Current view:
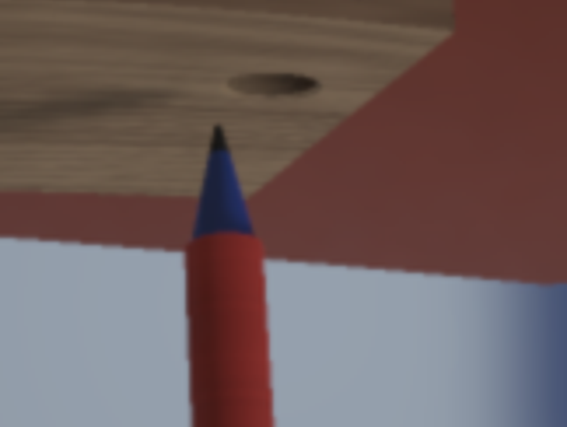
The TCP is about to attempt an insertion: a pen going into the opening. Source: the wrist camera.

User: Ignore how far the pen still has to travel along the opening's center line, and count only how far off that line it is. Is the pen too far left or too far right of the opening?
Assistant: left
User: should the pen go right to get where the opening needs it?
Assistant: yes
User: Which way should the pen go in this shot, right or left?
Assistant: It should go right.
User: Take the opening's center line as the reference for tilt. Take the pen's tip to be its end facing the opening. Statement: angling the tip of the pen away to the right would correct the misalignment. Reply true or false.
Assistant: true
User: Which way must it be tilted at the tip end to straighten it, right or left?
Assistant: right
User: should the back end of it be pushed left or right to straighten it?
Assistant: left
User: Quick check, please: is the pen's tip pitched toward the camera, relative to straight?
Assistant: No
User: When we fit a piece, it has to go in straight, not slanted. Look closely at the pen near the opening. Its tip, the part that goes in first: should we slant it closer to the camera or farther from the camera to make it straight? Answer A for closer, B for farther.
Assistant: A
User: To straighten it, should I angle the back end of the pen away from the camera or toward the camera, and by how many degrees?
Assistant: Away from the camera, 14 degrees
